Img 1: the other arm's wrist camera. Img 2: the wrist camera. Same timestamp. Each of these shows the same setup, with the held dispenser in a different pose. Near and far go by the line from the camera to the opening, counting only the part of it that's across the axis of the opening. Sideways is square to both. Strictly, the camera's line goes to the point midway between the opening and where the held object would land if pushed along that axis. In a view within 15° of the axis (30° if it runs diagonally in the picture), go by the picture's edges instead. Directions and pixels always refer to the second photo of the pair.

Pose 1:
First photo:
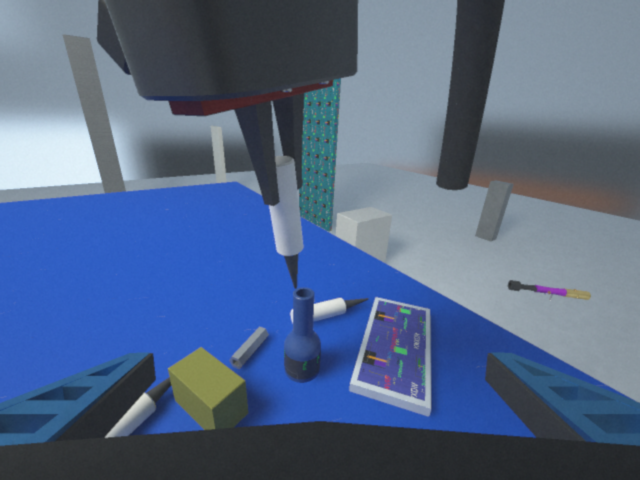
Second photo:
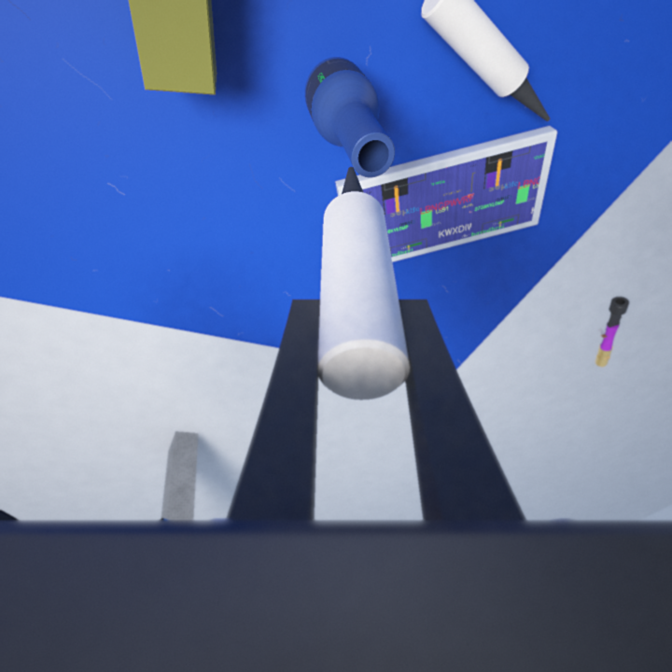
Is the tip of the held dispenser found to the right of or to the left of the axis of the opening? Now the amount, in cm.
1.0 cm left
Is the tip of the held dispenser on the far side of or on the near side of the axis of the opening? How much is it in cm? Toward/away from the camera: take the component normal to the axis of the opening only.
0.6 cm to the near side
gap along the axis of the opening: 1.1 cm

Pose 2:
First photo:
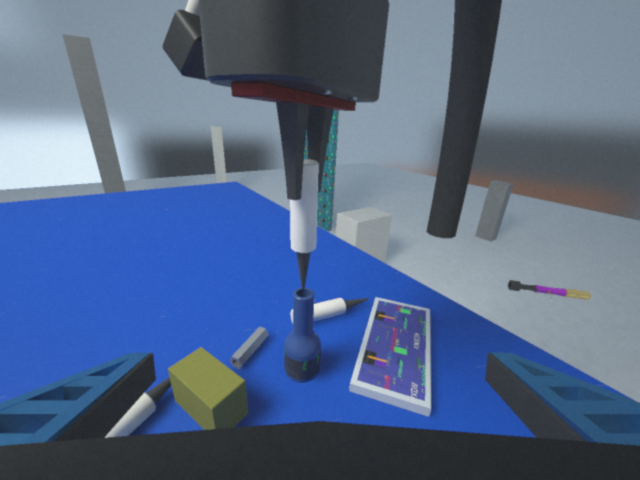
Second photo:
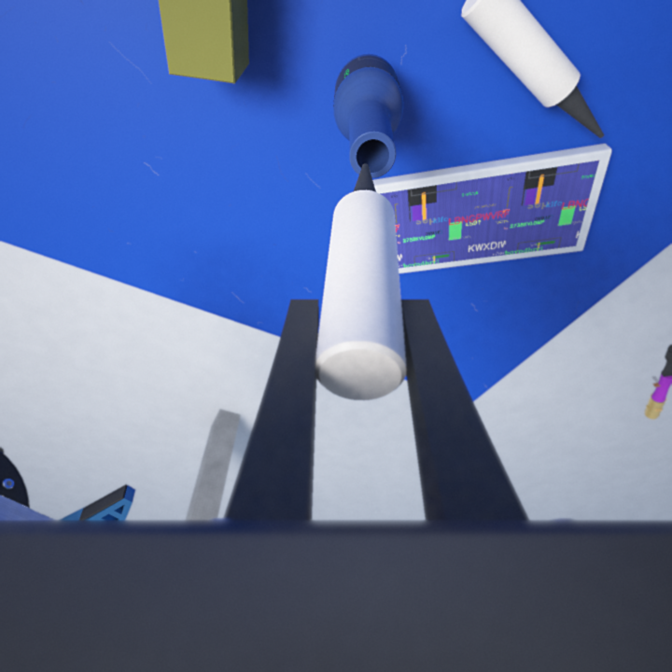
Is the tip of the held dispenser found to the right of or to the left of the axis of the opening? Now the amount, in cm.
0.3 cm left
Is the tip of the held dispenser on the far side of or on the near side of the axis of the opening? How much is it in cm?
0.1 cm to the far side
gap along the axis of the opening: 0.7 cm

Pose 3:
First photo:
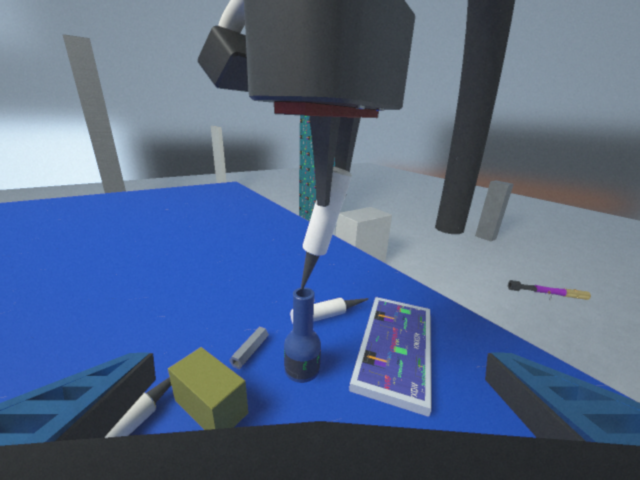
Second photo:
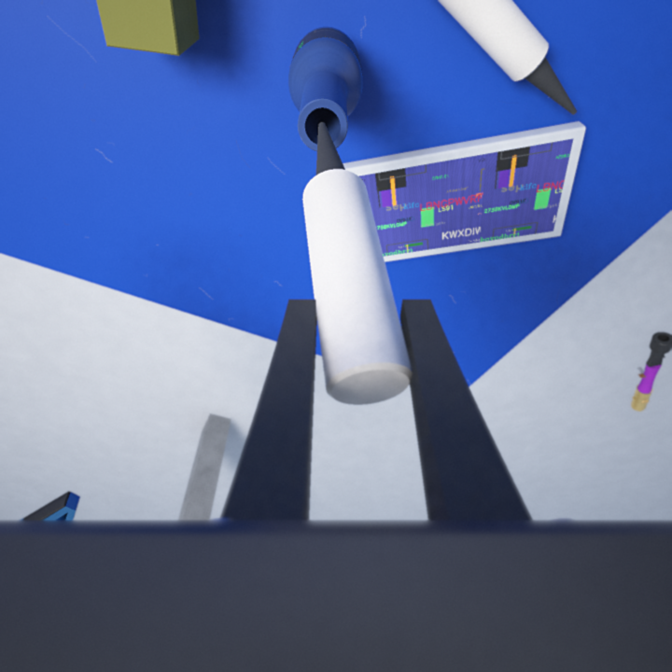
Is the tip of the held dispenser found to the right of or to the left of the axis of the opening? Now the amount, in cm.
0.0 cm
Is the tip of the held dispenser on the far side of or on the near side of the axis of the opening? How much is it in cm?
0.2 cm to the near side
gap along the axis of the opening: 0.4 cm
